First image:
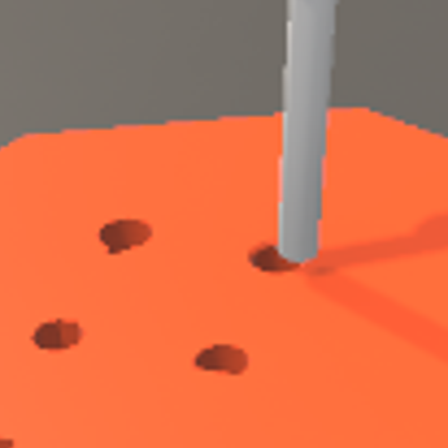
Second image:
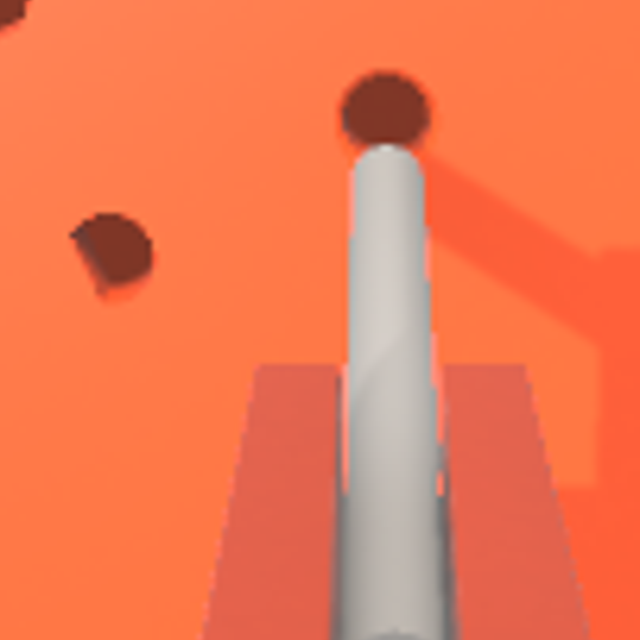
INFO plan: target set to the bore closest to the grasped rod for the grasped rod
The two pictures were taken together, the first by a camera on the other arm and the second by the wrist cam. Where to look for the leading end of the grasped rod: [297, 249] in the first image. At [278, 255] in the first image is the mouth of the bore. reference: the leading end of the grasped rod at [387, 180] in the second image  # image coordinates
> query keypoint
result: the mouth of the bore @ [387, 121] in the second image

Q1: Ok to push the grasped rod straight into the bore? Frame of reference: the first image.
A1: No. Swing the grasped rod's back end 4.0 degrees left and 3.5 degrees away from the camera, pivoting on its tip. Shift the grasped rod 2.0 mm left and 2.0 mm away from the camera. Then guide it straight in.
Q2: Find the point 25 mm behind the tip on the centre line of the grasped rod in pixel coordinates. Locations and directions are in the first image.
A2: [310, 30]
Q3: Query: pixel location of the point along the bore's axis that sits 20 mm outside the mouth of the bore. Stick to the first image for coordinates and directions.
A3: [271, 82]
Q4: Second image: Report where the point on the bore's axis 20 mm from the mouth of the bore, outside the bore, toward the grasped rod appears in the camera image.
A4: [387, 230]
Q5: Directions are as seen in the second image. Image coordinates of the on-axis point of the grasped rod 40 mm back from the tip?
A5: [394, 570]
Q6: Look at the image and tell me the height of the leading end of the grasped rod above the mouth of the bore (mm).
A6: 2.0 mm
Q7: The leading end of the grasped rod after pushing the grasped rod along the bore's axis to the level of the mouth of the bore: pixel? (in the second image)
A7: [387, 170]
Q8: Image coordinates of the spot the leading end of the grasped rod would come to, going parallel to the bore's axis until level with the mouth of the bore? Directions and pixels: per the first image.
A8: [298, 265]
